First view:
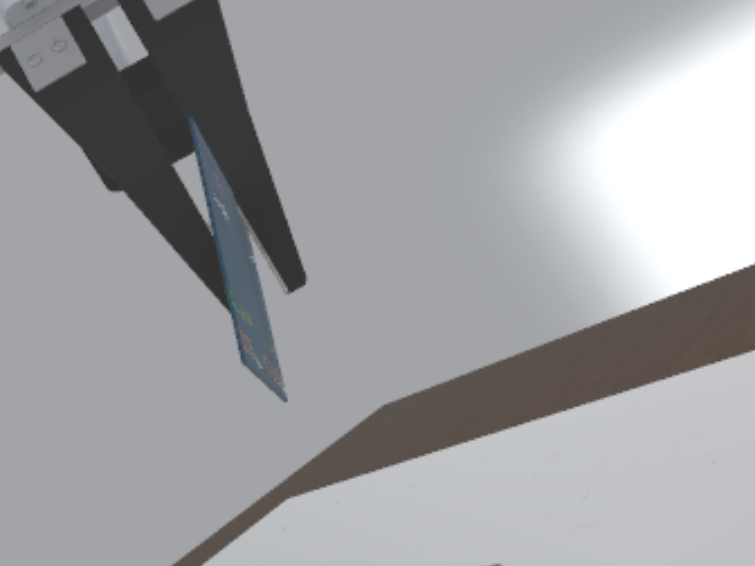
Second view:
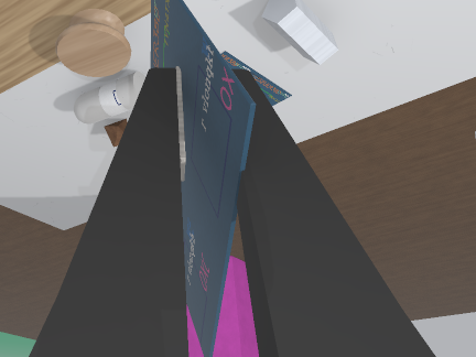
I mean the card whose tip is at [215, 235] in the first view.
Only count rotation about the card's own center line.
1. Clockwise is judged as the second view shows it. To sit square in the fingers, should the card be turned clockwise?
Yes
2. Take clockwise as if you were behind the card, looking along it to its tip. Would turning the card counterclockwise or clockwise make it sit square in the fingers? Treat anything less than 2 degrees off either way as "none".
Clockwise
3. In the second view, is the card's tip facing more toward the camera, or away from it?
Away
